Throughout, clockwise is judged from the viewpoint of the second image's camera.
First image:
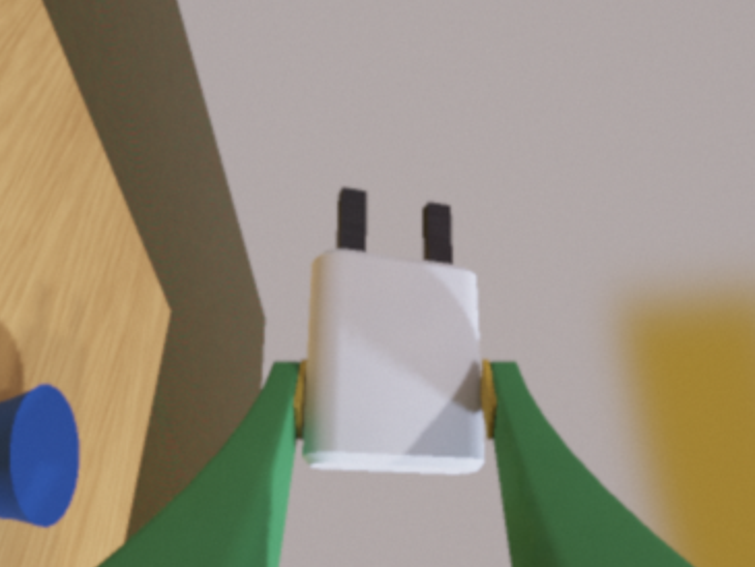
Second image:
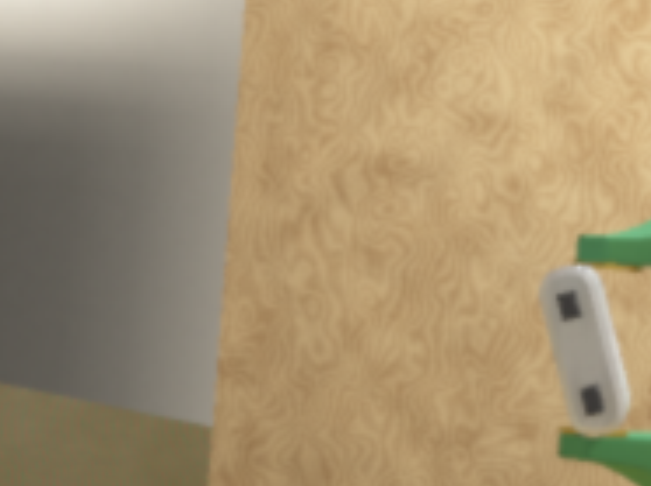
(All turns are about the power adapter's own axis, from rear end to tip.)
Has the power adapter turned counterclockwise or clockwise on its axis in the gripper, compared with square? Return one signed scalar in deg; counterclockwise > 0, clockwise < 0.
19

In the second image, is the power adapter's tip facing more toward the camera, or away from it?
toward

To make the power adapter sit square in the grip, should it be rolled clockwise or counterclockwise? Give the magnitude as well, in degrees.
clockwise, 19°
